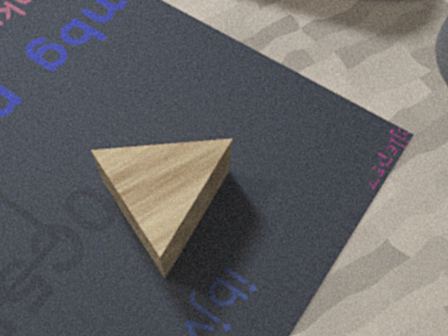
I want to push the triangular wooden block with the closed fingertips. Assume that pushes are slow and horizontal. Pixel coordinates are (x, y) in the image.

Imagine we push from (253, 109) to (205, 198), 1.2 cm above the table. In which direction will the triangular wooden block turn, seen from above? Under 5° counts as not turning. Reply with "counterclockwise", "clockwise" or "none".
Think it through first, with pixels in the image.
In the image, it goes mostly down.
The center of mass is at (163, 194).
The push's line passes right of the center of mass.
Pushing down, right of the center of mass, turns it clockwise.
Answer: clockwise
